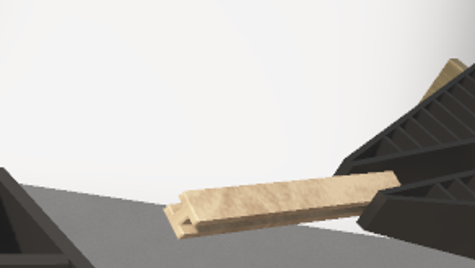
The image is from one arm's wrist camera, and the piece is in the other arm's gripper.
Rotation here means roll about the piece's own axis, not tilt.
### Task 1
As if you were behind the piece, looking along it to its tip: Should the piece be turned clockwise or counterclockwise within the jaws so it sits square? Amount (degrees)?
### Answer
Clockwise, 17 deg
